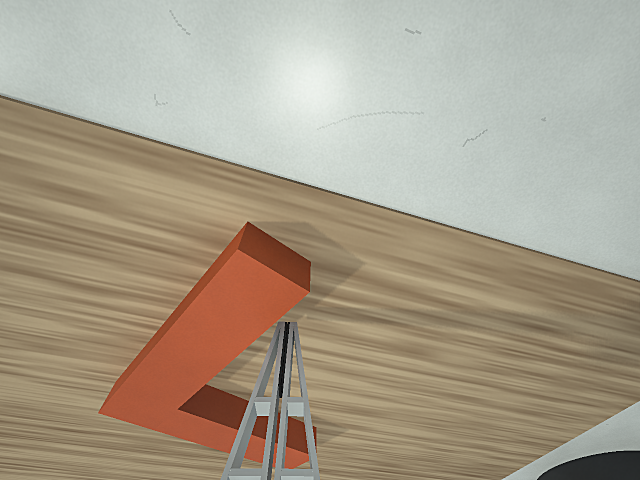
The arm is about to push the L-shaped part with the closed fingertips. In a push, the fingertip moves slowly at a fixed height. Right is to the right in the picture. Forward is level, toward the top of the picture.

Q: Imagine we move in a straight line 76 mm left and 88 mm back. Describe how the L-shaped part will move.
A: It slides along with almost no turn.
